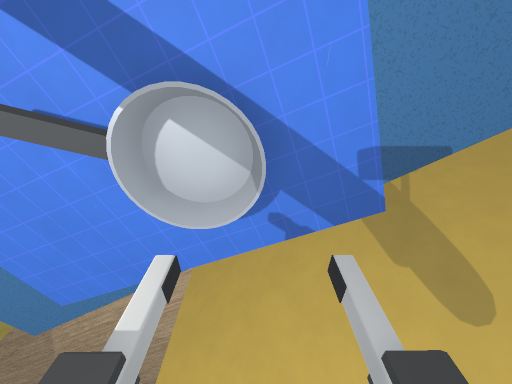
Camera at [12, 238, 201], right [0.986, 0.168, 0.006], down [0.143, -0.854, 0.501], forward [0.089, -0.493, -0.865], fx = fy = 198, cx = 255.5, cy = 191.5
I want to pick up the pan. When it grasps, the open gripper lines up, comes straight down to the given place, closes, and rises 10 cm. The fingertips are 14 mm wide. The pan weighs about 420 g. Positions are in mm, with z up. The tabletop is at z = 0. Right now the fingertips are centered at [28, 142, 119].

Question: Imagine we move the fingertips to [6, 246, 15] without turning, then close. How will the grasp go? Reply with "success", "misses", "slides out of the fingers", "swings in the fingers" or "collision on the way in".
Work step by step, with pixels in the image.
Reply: Open fingertips: [192, 64] and [307, 64]
Their height above the table: 15 mm
Way in: clear.
Between the pads: nothing. They close 6 mm to the side of it.
Answer: misses

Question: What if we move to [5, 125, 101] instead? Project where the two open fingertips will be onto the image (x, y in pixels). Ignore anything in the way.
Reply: [156, 255] and [283, 255]

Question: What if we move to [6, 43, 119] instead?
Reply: [156, 340] and [264, 339]

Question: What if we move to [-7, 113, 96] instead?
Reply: [143, 259] and [262, 259]

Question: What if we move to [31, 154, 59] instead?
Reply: [206, 195] and [315, 196]

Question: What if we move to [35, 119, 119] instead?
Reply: [190, 287] and [327, 287]

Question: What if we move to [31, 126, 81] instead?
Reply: [199, 238] and [311, 238]

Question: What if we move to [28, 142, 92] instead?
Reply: [192, 233] and [318, 233]

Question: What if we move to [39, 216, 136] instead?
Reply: [192, 163] and [451, 164]
